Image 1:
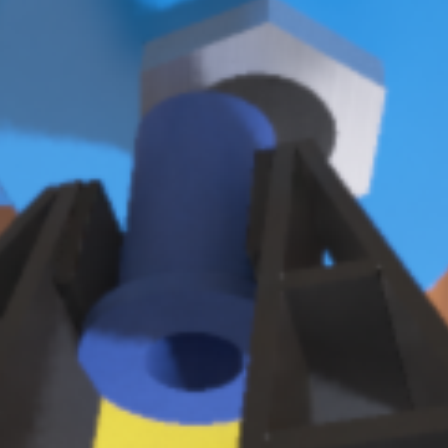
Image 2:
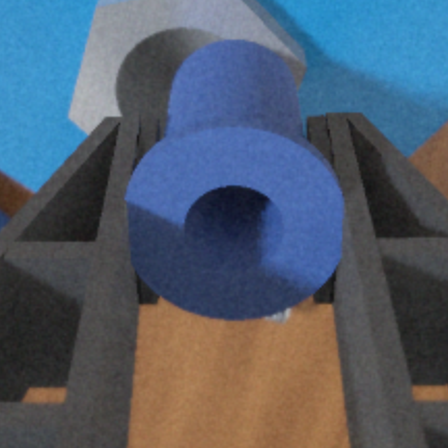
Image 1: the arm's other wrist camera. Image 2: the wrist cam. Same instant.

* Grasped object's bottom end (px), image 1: [205, 144]
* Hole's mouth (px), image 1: [259, 135]
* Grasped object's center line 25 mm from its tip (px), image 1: [195, 343]
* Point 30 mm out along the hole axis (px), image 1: [250, 371]
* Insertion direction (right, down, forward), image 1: [-0.02, -0.66, 0.75]
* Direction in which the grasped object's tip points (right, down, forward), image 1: [-0.04, -0.70, 0.71]
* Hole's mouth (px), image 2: [185, 92]
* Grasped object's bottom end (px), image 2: [234, 98]
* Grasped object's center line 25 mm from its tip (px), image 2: [233, 216]
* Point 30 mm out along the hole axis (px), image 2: [171, 255]
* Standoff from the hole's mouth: 0.5 mm
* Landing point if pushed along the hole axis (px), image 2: [233, 96]
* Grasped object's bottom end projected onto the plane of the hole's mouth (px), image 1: [206, 141]

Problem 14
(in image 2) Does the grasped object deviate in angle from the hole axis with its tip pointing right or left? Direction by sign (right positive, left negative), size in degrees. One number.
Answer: +1

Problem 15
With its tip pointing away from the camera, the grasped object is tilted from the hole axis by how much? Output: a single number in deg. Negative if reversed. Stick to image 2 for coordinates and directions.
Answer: +3

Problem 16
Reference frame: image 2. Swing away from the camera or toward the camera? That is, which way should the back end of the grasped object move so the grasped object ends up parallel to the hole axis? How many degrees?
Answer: Away, 3°

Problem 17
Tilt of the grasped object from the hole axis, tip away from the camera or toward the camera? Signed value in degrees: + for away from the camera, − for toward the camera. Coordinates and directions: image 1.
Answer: -3

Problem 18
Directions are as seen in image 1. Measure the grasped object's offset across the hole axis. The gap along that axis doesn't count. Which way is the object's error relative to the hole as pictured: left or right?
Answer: Left
